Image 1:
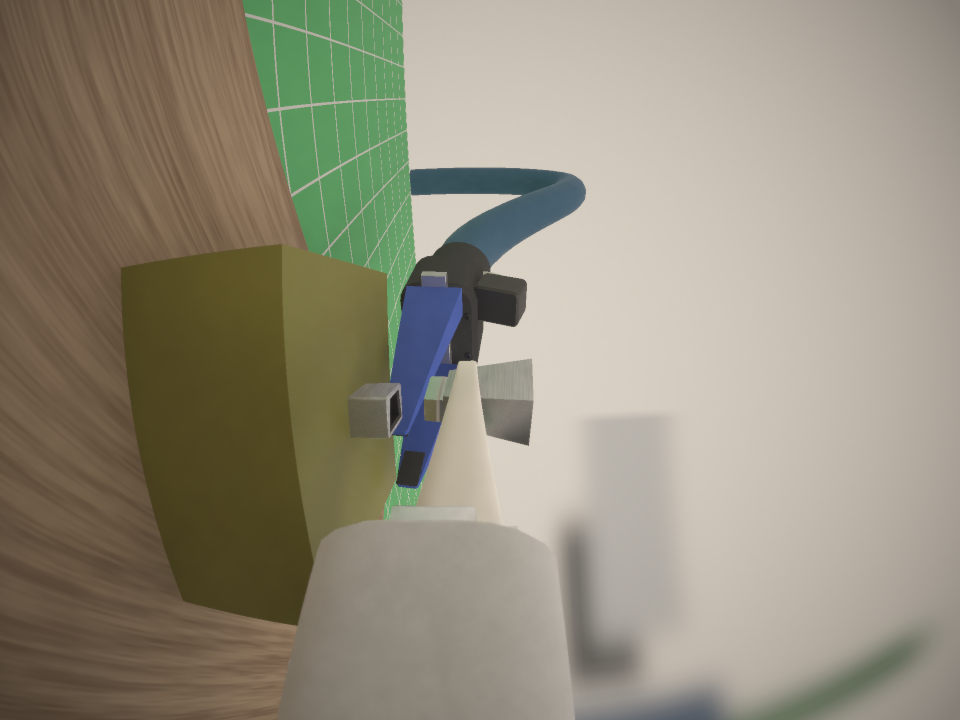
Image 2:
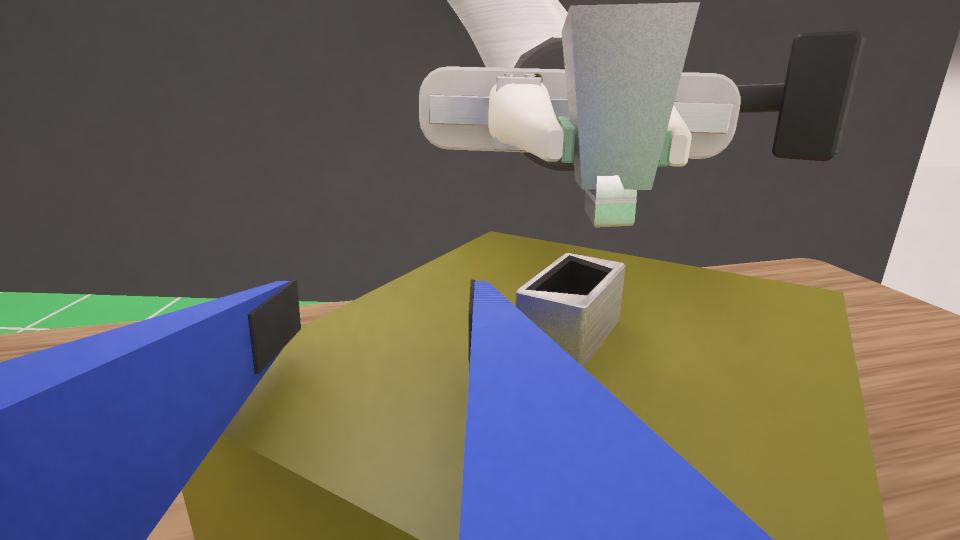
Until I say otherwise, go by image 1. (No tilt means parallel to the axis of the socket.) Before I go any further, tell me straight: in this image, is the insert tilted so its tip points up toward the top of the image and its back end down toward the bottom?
Yes
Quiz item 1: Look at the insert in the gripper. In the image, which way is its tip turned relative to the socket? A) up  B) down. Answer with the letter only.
A
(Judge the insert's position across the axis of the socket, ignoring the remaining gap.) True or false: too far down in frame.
False
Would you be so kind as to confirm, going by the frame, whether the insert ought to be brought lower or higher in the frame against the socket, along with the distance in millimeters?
Lower, 6 mm
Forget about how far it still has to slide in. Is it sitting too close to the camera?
Yes
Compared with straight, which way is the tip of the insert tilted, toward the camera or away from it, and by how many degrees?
Away from the camera, 3°
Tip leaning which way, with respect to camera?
Away from the camera.
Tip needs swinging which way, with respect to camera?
Toward the camera.
